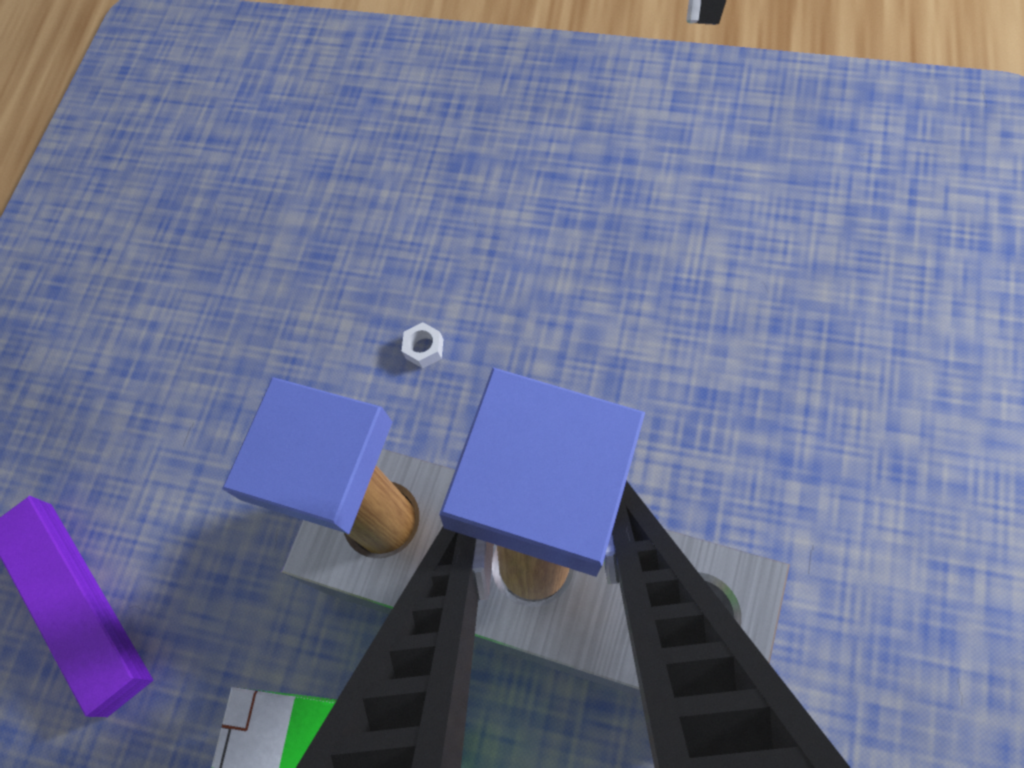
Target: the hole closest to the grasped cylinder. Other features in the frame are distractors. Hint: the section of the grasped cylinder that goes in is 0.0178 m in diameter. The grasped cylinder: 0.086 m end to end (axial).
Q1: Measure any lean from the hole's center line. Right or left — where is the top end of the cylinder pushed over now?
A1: It is pushed over to the right.

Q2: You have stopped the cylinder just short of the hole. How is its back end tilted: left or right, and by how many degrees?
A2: Right, 6.2°

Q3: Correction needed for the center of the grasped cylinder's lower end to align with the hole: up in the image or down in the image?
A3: Up

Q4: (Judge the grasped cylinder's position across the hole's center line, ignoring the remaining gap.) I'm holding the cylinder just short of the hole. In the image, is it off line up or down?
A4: down
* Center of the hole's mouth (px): [532, 565]
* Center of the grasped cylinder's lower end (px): [533, 563]
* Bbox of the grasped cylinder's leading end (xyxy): [498, 529, 568, 599]
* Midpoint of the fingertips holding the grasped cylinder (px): [543, 501]
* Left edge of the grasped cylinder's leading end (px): [498, 563]
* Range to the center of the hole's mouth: 23.0 cm
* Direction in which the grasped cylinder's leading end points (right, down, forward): [0.00, 0.38, 0.93]
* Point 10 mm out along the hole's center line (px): [529, 558]
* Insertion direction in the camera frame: [0.11, 0.37, 0.92]

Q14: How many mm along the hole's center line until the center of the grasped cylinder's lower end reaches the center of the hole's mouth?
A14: Hard to tell from nearly end-on: roughly 0 to 17 mm. A look from the side would help.
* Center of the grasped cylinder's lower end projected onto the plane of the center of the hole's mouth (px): [538, 573]
